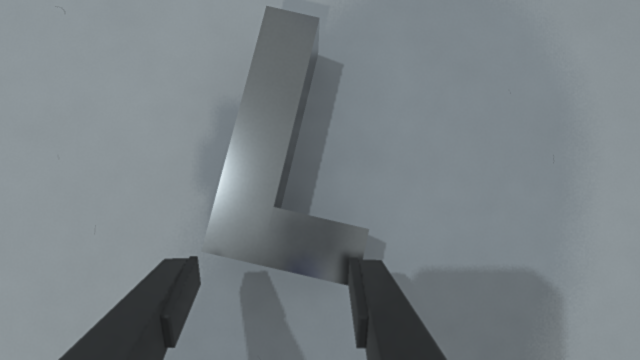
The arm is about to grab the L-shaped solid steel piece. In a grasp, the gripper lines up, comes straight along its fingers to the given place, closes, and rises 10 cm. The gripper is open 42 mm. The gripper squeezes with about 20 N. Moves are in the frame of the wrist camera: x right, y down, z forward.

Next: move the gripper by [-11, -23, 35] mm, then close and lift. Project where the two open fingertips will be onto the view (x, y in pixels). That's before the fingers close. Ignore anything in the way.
[198, 187] and [312, 188]

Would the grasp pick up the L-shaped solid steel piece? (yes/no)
no

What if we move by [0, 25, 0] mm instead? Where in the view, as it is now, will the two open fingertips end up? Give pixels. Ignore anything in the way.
[200, 356] and [348, 357]

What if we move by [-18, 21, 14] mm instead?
[157, 327] and [290, 327]
